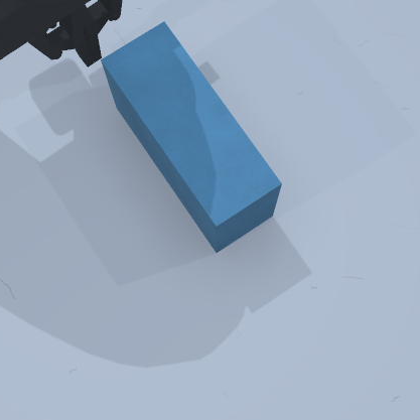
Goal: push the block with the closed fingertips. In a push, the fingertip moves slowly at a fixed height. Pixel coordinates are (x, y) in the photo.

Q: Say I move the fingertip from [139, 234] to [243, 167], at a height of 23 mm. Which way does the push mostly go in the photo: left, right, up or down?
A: right

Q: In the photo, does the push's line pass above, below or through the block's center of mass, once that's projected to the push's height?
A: Below it

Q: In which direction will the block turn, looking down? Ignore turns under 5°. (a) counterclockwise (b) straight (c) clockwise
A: a
